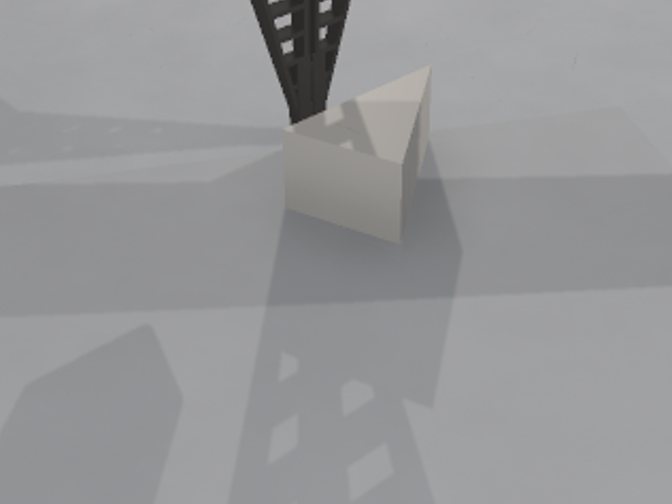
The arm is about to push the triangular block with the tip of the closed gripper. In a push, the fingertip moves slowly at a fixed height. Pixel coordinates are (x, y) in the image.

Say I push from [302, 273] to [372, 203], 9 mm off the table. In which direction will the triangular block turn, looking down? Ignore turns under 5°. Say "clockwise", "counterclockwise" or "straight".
counterclockwise
